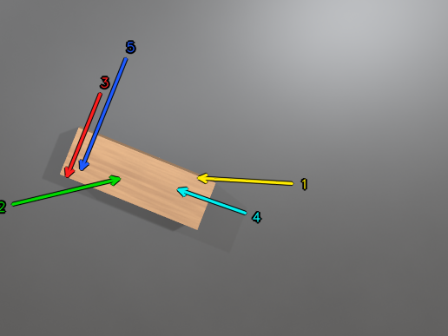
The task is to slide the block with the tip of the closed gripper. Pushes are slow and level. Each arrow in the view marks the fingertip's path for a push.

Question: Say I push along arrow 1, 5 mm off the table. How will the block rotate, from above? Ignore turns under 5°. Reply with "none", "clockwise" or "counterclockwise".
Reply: none
